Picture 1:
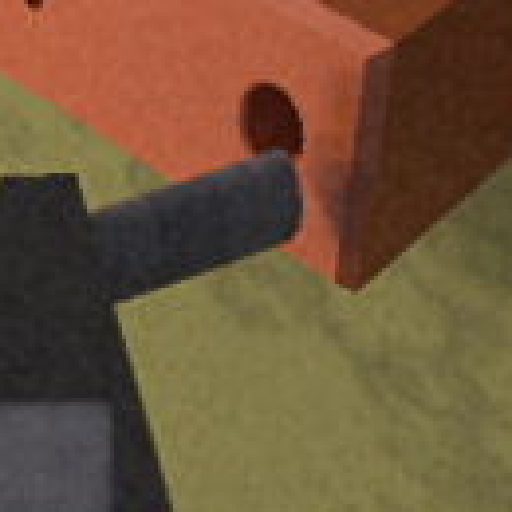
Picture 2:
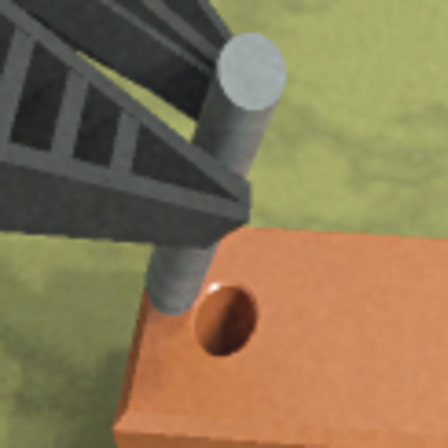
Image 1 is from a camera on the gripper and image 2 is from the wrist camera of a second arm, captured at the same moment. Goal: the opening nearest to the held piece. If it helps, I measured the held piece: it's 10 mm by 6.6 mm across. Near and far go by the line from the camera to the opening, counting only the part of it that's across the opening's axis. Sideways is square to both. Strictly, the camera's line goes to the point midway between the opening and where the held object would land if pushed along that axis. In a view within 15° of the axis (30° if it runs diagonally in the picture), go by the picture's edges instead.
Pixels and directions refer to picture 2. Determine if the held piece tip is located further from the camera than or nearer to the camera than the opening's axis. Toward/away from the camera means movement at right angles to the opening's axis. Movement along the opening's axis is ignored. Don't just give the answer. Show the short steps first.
Picture 2: tip at (173, 279), opening at (224, 318)
Picture 1: tip at (282, 196), opening at (271, 130)
Let g be the gap along the axis, d the offset away from picture 2's camera, and s the offset to the right in picture 2
s ≈ -5.2 mm
In picture 2 it looks 5.2 mm out along the axis: 0.6 g + 0.8 d + 0.02 s = 5.2
In picture 1 it looks 5.3 mm across the axis (down is positive): 0.76 d - 0.65 s = 5.3
Solving: g = 5.5 mm, d = 2.5 mm
Final answer: Further
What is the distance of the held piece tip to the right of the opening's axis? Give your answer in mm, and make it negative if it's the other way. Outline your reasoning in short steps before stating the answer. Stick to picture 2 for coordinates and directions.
Tip at (173, 279), opening at (224, 318)
Gap along the axis ≈ 5.3 mm
Pushed straight in, it lands at (178, 307)
Its miss has a component of 43.9 px to the left
Scale that way ≈ 8.51 px/mm
Offset = 43.9 / 8.51 = 5.2 mm
Final answer: -5.2
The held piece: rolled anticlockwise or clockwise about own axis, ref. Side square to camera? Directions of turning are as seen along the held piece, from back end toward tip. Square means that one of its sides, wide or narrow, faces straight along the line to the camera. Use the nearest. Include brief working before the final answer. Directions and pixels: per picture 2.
Across its tip, its midline runs from (145, 273) to (200, 285)
Square to the camera, that would run from (146, 269) to (199, 289)
So it's rolled about 10° anticlockwise
Final answer: Anticlockwise
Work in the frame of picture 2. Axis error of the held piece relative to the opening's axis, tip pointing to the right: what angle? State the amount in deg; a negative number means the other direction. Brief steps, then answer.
Tip at (173, 279)
30 mm back along its center line: (235, 116)
If it were straight, that would be at (141, 93)
The difference has a component of 89.0 px to the right
At about 10.13 px/mm, that's 89.0 / 10.13 = 8.8 mm
Its back end leans asin(8.8 / 30) = 17° that way, so its tip points to the left
Final answer: -17
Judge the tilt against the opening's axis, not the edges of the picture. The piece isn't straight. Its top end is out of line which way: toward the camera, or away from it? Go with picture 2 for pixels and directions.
toward
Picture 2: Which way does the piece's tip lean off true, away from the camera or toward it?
Away
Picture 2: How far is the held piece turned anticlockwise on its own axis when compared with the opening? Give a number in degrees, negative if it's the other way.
3
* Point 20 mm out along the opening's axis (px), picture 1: (127, 238)
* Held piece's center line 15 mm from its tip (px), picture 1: (138, 246)
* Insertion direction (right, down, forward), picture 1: [0.68, -0.45, 0.58]
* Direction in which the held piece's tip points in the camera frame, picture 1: [0.88, -0.26, 0.41]
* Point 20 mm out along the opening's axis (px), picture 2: (209, 205)
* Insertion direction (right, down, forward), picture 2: [0.05, 0.59, 0.80]
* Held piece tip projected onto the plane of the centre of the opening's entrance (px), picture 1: (318, 168)
